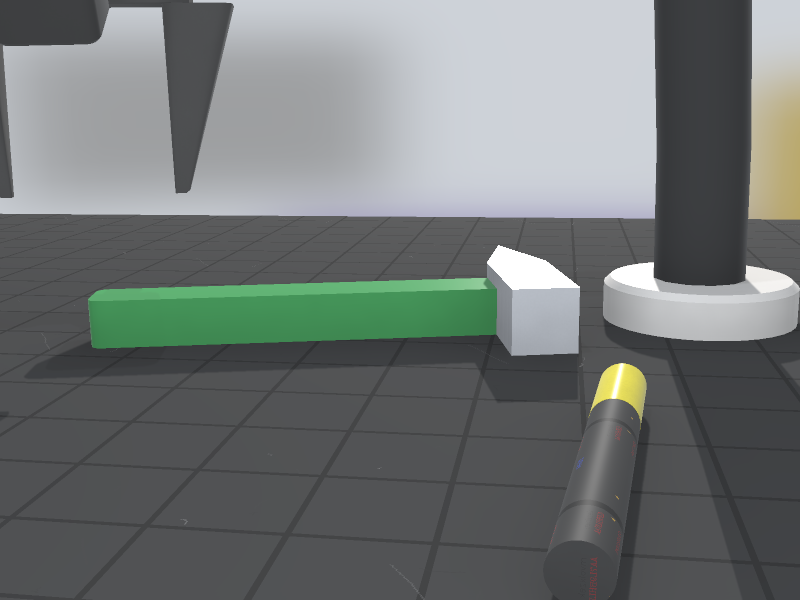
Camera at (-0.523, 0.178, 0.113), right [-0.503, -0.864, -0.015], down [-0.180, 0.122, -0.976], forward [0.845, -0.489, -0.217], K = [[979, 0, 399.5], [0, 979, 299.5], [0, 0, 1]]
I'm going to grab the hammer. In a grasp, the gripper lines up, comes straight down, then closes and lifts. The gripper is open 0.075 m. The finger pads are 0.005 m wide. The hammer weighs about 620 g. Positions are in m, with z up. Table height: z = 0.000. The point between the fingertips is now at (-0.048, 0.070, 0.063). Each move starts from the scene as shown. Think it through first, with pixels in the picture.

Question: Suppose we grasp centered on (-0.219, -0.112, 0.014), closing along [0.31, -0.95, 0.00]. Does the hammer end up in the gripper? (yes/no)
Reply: Open fingertips: (584, 333) and (670, 301)
Their height above the table: 0.014 m
Way in: clear.
Between the pads: nothing. They close 0.010 m to the side of it.
Answer: no

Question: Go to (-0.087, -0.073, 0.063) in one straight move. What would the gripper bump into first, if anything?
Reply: Path of the gripper's tip: (95, 195) to (396, 182)
Height above the table: 0.063 m to 0.063 m
Nothing is in the way.
Answer: Nothing
